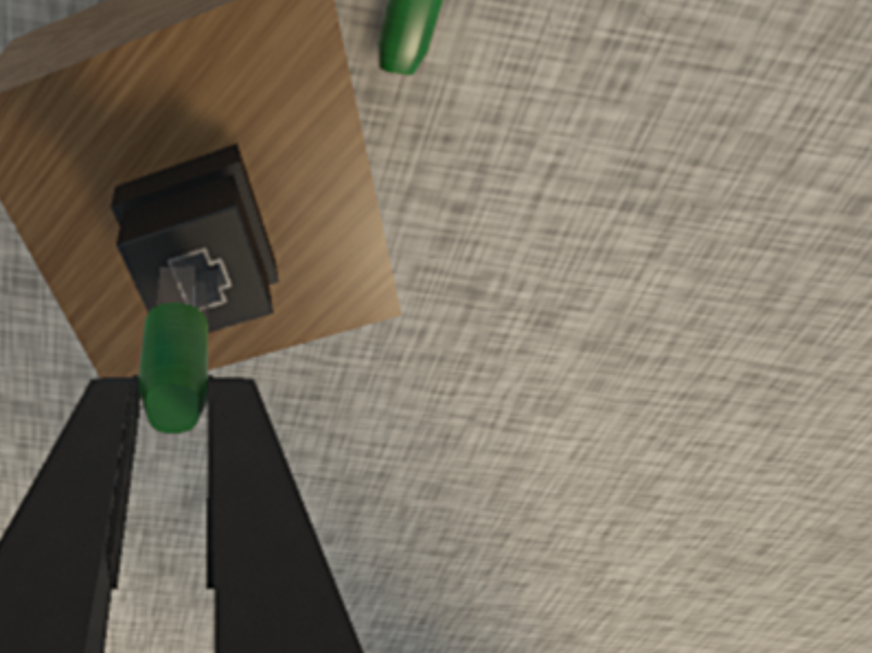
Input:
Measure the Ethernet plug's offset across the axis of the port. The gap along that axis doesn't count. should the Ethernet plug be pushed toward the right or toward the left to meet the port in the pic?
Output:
toward the right

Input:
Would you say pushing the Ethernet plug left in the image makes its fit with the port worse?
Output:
Yes

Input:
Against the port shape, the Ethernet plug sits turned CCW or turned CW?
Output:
CW

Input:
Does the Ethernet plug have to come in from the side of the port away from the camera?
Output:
No

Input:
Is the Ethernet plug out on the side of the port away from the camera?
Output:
No
